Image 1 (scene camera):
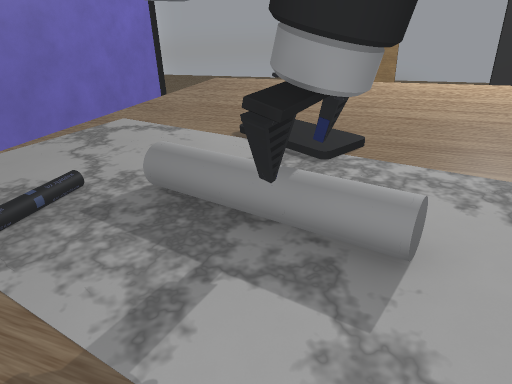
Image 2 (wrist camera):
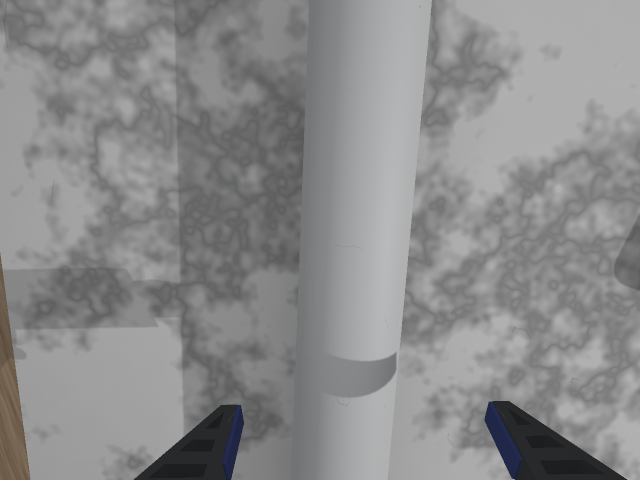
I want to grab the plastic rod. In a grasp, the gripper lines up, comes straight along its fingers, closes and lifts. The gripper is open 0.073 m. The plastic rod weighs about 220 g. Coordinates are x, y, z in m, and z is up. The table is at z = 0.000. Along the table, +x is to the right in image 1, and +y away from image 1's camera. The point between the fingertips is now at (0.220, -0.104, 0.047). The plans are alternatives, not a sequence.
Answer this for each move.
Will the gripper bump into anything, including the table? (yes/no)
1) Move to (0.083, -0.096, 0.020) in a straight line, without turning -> yes
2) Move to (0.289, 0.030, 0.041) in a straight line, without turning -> no
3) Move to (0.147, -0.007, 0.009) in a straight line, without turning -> yes
